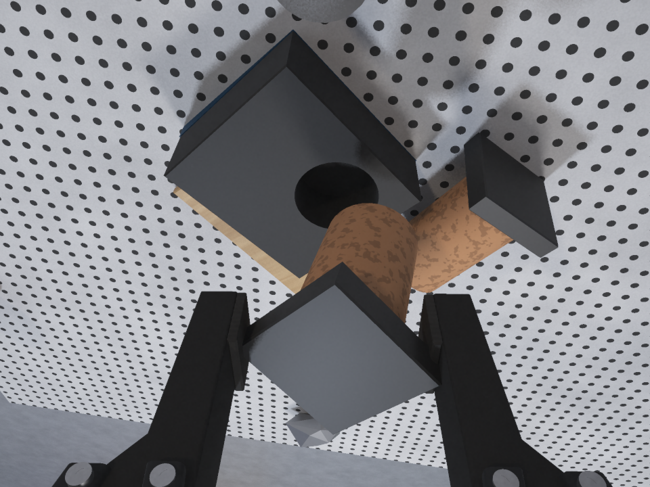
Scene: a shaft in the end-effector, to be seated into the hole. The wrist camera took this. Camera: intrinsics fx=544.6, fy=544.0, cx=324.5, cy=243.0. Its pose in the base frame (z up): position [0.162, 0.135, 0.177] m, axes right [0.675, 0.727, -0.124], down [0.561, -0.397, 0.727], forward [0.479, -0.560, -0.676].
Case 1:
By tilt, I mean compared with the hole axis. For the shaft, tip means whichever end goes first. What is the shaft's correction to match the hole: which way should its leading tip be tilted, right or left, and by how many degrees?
Left, 11 degrees
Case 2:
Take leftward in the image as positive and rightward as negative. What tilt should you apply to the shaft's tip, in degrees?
11°
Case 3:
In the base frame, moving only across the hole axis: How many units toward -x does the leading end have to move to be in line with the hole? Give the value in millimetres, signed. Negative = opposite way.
6.5
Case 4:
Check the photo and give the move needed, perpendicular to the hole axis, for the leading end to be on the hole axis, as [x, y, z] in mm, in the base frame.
[-6.5, -10.0, 1.2]
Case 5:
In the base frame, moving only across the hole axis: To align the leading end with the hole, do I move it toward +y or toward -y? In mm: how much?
-y, 10.0 mm
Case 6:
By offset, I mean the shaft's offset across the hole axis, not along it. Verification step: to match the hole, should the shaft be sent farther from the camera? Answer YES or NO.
YES
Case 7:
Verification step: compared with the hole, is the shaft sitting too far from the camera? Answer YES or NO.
NO
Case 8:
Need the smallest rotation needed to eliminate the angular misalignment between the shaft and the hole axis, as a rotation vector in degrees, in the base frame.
[-2, 14, -2]
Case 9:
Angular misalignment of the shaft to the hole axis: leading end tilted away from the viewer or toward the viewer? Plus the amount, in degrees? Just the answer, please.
away, 10°
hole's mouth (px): [336, 197]
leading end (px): [371, 243]
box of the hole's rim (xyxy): [294, 162, 378, 229]
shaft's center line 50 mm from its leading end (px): [339, 349]
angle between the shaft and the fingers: 13°
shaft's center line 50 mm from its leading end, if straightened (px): [377, 373]
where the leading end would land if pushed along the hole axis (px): [369, 193]
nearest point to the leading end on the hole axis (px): [335, 247]
